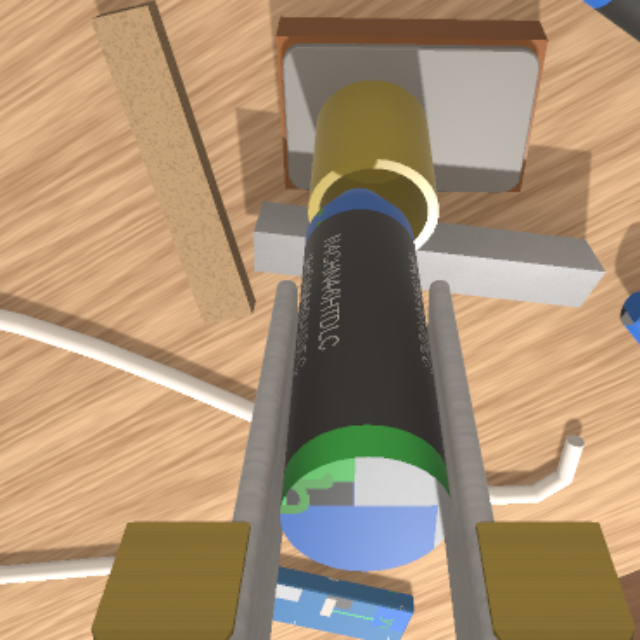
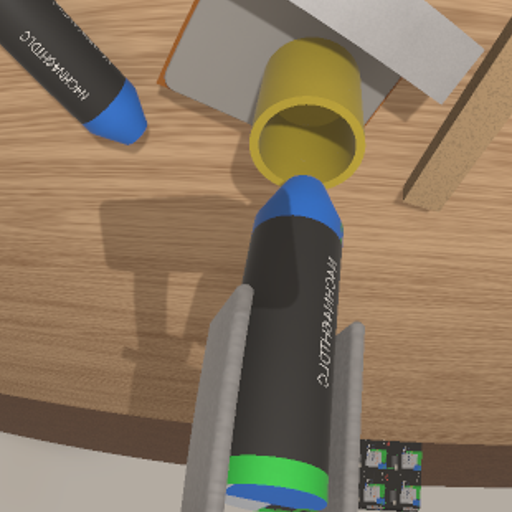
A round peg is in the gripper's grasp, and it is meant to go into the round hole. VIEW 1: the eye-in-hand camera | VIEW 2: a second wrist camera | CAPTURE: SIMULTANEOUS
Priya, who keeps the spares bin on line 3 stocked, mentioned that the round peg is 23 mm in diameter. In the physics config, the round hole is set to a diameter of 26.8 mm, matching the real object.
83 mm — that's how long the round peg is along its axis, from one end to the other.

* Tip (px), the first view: [358, 210]
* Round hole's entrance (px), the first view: [373, 213]
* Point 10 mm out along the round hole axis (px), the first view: [373, 240]
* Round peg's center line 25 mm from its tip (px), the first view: [360, 272]
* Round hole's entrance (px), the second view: [307, 146]
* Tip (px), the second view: [304, 190]
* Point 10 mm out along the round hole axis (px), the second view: [305, 168]
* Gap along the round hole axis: 8.7 mm
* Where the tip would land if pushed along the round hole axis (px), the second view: [305, 171]
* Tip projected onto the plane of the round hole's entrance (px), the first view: [359, 188]

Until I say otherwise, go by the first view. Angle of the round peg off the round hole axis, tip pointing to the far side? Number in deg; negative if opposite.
7.8

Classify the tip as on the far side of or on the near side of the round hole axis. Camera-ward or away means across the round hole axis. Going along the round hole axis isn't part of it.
Near side

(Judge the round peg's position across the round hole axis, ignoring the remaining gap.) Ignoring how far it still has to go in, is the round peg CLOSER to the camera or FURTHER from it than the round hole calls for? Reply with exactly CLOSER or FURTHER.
CLOSER

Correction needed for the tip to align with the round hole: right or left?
Right

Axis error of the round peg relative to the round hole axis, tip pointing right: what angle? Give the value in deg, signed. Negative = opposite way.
-1.1

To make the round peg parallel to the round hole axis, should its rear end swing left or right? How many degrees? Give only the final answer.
1.1 degrees left

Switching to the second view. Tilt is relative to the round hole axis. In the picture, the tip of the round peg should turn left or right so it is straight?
left
